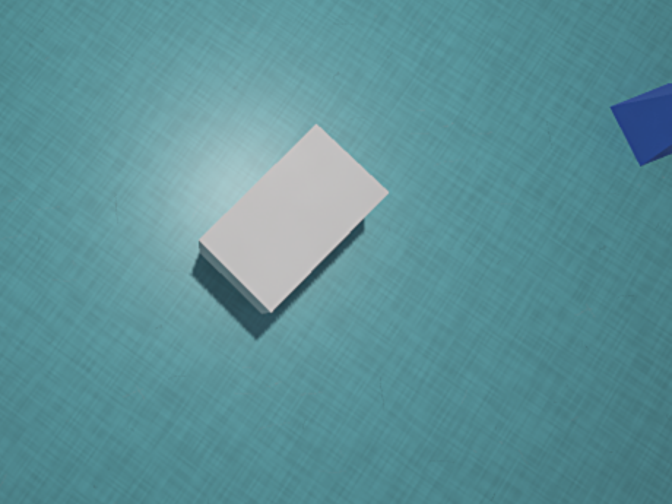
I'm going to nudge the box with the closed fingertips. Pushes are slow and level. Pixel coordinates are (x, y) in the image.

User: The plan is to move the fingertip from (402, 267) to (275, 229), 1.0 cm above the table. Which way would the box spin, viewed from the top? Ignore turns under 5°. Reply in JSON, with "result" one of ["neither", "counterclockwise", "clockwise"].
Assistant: {"result": "neither"}
